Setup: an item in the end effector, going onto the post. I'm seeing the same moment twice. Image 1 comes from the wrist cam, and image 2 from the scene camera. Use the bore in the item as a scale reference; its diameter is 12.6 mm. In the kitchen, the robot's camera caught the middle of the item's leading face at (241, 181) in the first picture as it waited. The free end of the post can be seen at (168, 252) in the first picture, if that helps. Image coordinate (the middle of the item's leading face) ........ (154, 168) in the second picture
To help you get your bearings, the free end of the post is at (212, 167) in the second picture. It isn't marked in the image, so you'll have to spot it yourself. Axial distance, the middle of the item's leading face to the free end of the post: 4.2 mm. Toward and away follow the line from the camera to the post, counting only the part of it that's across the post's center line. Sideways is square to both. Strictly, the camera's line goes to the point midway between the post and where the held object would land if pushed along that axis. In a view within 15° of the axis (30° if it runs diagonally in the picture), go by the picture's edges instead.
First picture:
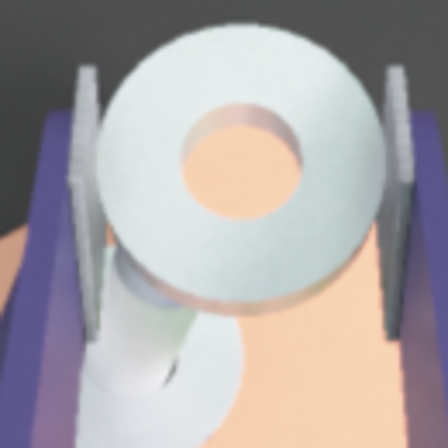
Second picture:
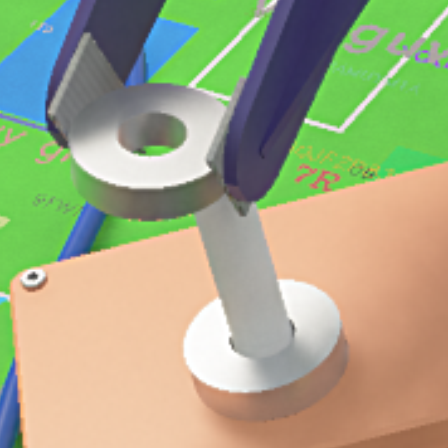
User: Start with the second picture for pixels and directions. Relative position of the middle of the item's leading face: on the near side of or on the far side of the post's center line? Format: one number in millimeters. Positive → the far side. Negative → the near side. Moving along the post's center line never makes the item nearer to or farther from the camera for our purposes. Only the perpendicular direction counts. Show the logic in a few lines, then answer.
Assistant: The second picture: leading end at (154, 168), post at (212, 167)
The first picture: leading end at (241, 181), post at (168, 252)
Let g be the gap along the axis, d the offset away from the second picture's camera, and s the offset to the right in the second picture
s ≈ -10.0 mm
In the second picture it looks 2.7 mm out along the axis: 0.8 g + 0.61 d + 0.01 s = 2.7
In the first picture it looks 4.5 mm across the axis (right is positive): 0.84 d - 0.54 s = 4.5
Solving: g = 4.3 mm, d = -1.1 mm
Answer: -1.1
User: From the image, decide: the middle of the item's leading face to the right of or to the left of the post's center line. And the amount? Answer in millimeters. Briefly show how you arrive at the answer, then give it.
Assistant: Leading end at (154, 168), post at (212, 167)
Gap along the axis ≈ 4.2 mm
Pushed straight on, it lands at (160, 186)
Its miss has a component of 55.6 px left
Scale that way ≈ 5.58 px/mm
Offset = 55.6 / 5.58 = 10.0 mm
Answer: left, 10.0 mm
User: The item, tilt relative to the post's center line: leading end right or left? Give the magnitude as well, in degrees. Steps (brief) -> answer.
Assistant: Leading end at (154, 168)
10 mm back along its center line: (151, 123)
If it were straight, that would be at (141, 124)
The difference has a component of 10.1 px right
At about 5.66 px/mm, that's 10.1 / 5.66 = 1.8 mm
Its rear end leans asin(1.8 / 10) = 10° that way, so its leading end points left
Answer: left, 10°
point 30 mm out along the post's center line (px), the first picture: (209, 145)
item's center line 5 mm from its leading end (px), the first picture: (241, 168)
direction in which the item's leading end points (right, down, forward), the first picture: [0.00, 0.30, 0.95]
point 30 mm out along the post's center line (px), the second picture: (173, 34)
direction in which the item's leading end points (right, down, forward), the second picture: [0.07, 0.86, 0.51]
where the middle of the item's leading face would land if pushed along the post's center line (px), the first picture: (234, 195)
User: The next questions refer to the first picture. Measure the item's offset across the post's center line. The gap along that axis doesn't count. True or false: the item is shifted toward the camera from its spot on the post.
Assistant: False
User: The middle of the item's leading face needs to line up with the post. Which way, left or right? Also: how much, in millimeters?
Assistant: left, 4.2 mm
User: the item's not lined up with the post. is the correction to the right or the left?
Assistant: to the left
